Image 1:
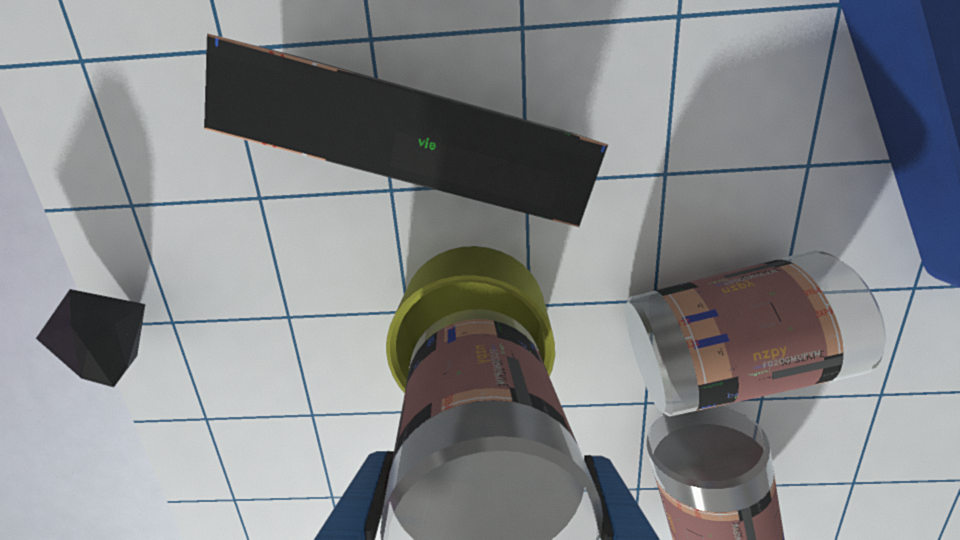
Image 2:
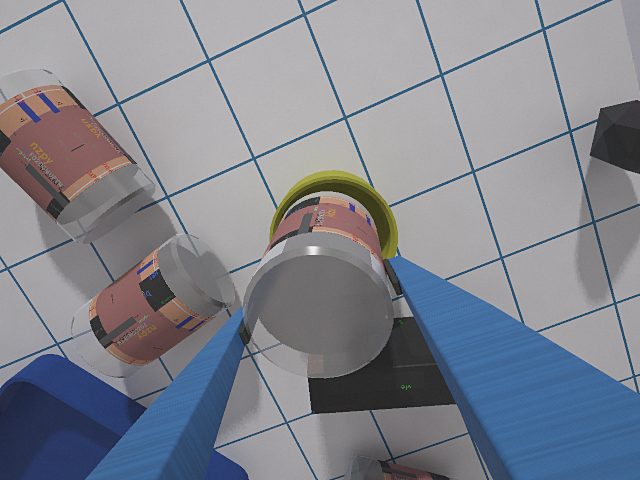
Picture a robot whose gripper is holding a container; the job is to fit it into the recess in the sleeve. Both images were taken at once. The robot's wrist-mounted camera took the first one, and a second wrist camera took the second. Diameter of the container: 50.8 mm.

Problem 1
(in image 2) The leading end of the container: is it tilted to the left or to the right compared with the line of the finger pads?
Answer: right
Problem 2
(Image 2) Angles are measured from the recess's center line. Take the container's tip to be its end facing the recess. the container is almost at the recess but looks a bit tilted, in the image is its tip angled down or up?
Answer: its tip is angled up.
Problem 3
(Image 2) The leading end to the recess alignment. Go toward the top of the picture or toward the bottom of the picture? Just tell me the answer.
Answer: down
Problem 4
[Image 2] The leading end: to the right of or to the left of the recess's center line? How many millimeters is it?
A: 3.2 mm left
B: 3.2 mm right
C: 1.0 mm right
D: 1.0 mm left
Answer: A
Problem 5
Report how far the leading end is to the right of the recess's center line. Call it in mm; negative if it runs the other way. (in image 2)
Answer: -3.2
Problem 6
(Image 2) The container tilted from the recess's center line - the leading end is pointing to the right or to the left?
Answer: right
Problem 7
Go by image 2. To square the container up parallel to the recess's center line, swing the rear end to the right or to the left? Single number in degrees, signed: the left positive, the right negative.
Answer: -3.2
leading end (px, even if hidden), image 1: (475, 367)
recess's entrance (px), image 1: (470, 354)
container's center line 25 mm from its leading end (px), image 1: (479, 404)
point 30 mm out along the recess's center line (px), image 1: (466, 401)
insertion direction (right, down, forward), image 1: [0.02, -0.35, 0.93]
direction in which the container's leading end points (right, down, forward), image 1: [-0.06, -0.28, 0.96]
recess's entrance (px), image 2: (333, 240)
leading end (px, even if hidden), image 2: (327, 238)
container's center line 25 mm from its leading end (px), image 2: (325, 257)
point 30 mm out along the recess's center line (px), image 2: (335, 257)
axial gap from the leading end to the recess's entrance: 4.6 mm
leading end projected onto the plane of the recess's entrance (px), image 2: (327, 236)
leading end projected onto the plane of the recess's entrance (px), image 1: (476, 361)
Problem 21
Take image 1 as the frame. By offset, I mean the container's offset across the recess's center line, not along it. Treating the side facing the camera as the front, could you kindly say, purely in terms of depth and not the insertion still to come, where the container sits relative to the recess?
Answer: Behind it
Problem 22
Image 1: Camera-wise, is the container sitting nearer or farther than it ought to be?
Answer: farther
